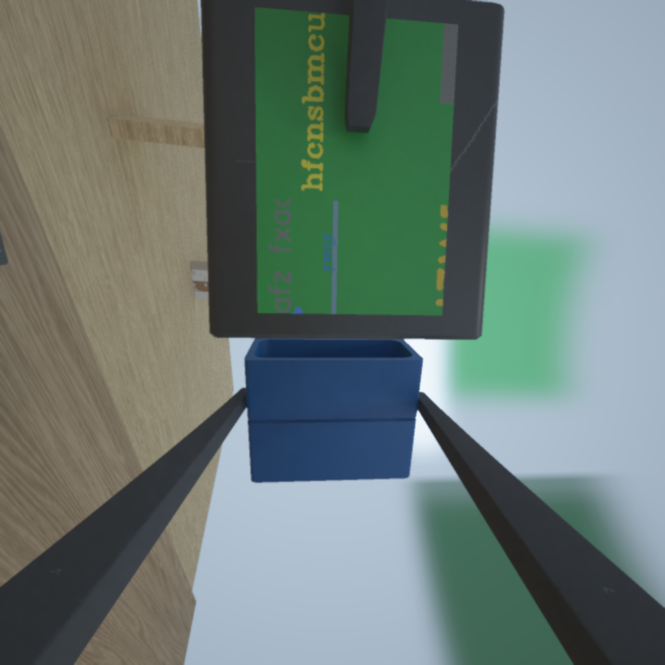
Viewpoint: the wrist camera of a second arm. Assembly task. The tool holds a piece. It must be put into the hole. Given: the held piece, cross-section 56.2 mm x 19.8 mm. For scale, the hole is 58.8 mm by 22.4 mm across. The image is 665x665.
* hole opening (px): (332, 347)
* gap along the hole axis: 19 mm

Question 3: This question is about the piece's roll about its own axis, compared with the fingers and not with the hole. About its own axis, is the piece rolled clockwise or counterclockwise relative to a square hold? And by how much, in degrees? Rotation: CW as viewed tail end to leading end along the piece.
0.0°
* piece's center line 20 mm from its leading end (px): (346, 245)
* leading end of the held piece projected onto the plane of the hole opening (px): (341, 408)

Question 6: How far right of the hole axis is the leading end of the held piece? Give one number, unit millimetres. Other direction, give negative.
3

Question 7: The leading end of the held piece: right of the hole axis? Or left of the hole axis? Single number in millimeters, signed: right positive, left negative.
3
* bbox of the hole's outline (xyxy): [251, 339, 415, 357]
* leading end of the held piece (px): (345, 335)

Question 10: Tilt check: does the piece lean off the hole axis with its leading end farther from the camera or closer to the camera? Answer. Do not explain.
closer

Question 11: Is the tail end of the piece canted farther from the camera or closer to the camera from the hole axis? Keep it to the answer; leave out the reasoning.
farther

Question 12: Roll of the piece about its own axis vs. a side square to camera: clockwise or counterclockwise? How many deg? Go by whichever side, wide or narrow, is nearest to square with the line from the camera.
7.3° counterclockwise

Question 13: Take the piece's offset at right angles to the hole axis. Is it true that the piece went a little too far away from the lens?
No

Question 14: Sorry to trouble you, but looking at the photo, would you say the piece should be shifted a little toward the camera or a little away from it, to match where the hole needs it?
away
